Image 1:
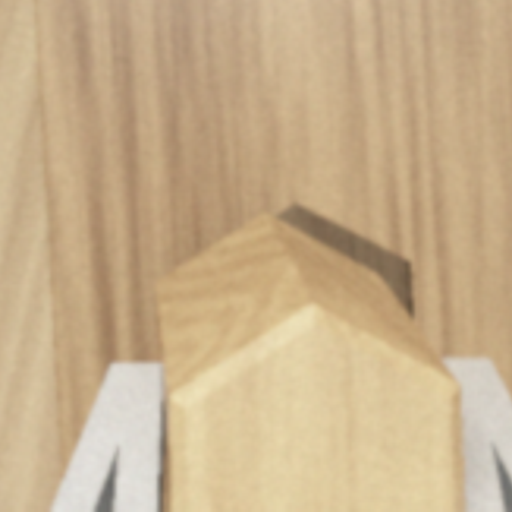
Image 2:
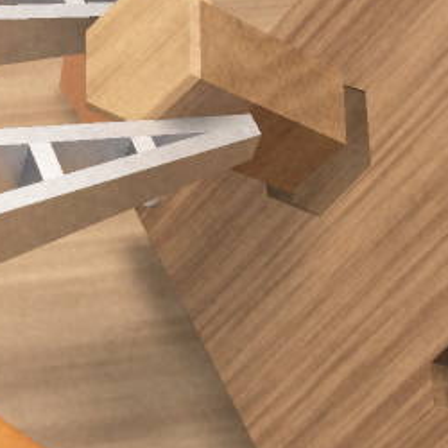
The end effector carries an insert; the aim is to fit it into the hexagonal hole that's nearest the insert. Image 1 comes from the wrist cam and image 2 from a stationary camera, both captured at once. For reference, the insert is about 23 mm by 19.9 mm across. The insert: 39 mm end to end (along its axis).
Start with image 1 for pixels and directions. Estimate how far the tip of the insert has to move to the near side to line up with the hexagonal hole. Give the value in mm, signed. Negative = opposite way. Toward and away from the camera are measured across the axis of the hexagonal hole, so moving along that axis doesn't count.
-0.5
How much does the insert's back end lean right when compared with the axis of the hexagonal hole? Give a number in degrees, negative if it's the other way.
5
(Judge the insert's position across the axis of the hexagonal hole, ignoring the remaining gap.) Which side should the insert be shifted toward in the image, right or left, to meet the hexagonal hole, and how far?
Right, 3.3 mm
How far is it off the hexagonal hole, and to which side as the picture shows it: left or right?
3.3 mm to the left
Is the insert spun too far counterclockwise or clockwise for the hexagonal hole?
Clockwise
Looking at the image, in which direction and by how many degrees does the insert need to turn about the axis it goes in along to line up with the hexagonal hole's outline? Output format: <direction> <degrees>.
counterclockwise 2
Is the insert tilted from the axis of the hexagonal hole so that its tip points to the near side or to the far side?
far side
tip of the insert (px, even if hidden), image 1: (268, 343)
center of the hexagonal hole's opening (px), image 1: (303, 331)
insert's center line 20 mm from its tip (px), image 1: (291, 405)
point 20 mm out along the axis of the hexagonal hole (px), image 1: (312, 416)
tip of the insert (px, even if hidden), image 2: (291, 122)
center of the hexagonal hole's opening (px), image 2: (315, 144)
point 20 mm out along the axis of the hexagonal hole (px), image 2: (228, 113)
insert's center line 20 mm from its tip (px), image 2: (216, 88)
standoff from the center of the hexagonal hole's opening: 3.8 mm
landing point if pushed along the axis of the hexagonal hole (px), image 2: (307, 127)
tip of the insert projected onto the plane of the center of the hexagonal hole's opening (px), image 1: (267, 328)
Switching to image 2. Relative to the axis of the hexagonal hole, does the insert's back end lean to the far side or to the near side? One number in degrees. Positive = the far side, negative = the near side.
-7
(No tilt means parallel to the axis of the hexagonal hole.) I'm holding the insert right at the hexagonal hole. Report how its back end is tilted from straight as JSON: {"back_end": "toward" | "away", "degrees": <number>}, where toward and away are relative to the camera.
{"back_end": "toward", "degrees": 7}
